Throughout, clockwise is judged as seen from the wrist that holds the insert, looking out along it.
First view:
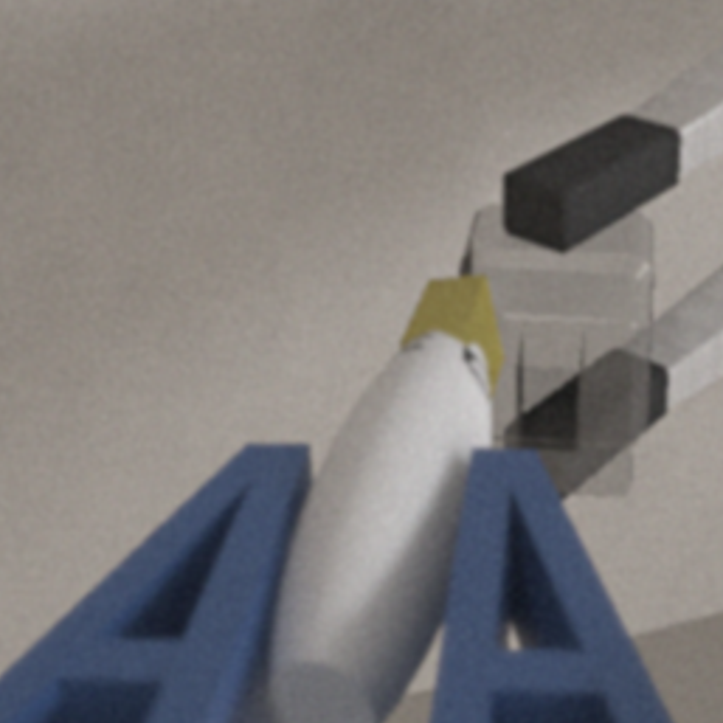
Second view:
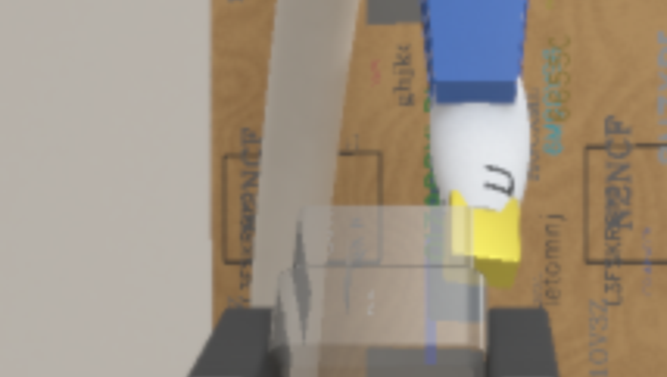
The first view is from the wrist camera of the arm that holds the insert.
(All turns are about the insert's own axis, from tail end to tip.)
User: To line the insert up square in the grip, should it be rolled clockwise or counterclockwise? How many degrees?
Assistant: clockwise, 10.5°
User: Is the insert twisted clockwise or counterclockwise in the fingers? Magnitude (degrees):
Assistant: counterclockwise, 10.5°
